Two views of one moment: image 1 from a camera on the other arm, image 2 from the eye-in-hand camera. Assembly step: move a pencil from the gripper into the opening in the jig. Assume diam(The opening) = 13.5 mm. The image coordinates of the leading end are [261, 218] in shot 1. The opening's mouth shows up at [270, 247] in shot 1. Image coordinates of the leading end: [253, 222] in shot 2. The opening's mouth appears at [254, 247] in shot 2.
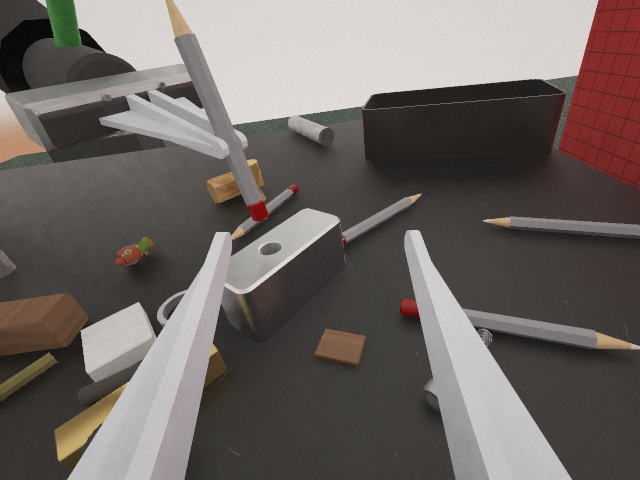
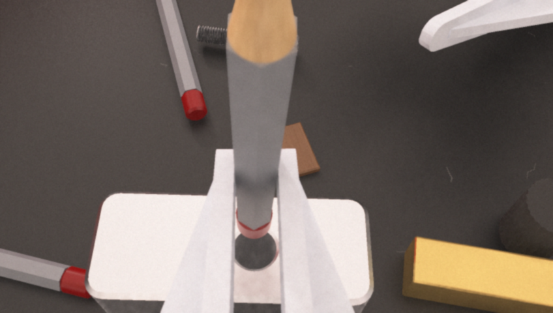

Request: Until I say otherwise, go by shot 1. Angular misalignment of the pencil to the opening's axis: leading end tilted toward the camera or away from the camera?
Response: toward
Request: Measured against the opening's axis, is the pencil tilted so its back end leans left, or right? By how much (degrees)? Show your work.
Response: Leading end at [261, 218]
50 mm back along its center line: [224, 132]
If it were straight, that would be at [236, 131]
The difference has a component of 11.6 px left
At about 2.06 px/mm, that's 11.6 / 2.06 = 5.6 mm
Its back end leans asin(5.6 / 50) = 6° that way, so its leading end points right
Answer: 6° left
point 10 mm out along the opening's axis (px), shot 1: [266, 234]
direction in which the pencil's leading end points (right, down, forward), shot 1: [0.27, 0.85, 0.45]
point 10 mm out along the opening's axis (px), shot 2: [254, 235]
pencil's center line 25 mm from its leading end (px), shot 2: [255, 196]
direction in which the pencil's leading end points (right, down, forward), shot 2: [-0.05, 0.36, 0.93]
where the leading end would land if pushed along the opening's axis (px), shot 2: [254, 249]
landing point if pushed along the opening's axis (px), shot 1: [269, 247]
